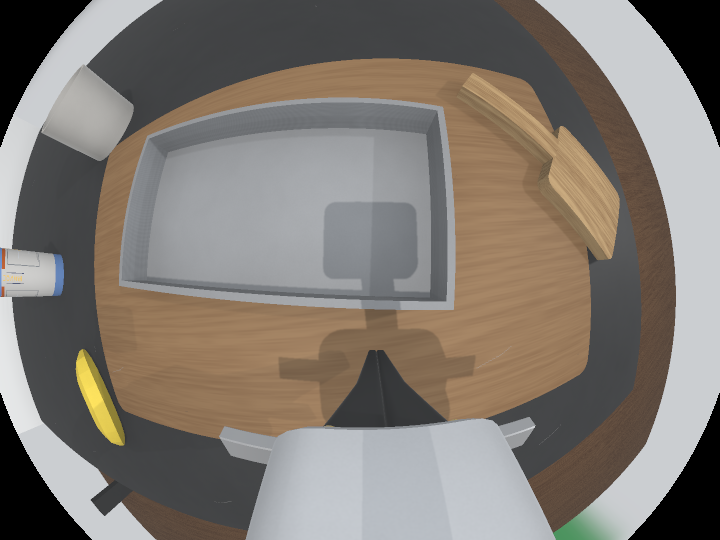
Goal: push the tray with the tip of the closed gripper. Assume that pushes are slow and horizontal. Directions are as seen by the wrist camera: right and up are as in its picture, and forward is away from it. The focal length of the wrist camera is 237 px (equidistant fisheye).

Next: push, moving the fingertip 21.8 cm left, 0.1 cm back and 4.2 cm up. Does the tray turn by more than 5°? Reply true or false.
false
